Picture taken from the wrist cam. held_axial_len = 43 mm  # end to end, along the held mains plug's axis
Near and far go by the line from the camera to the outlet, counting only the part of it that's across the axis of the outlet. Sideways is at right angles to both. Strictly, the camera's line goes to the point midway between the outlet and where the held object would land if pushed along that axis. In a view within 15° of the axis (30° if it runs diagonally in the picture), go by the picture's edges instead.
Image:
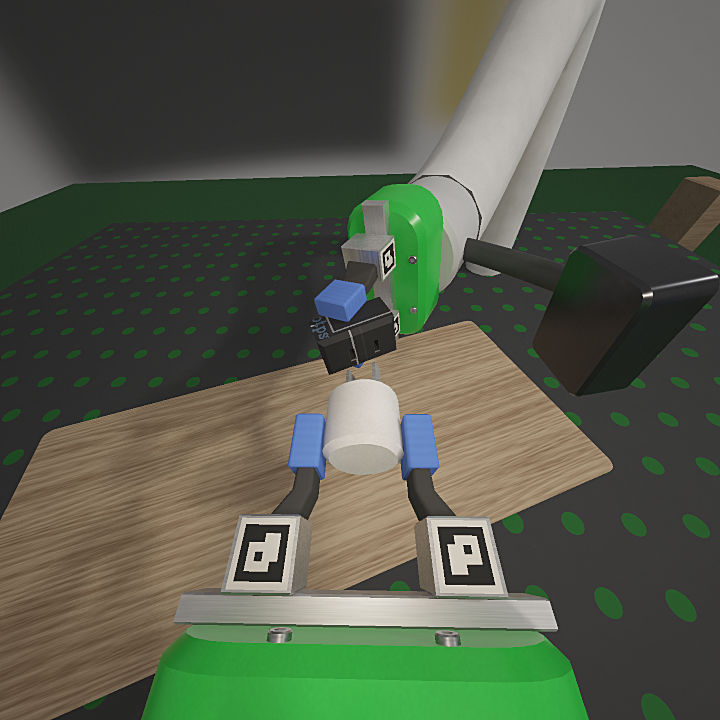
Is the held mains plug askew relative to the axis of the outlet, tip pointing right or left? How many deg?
Right, 19°
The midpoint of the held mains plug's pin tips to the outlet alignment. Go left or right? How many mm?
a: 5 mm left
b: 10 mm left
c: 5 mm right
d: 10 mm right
c
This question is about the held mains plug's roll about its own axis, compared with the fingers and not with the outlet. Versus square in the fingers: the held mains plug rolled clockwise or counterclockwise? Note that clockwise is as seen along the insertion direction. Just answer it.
Counterclockwise
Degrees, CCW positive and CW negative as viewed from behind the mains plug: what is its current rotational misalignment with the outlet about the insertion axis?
16°
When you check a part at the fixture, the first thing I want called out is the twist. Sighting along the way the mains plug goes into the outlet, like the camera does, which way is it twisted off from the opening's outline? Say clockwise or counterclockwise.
counterclockwise
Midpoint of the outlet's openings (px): (364, 350)
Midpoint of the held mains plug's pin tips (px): (363, 369)
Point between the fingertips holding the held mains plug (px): (363, 424)
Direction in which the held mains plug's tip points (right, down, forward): [0.01, -0.70, 0.71]
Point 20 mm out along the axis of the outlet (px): (380, 378)
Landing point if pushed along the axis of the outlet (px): (355, 353)
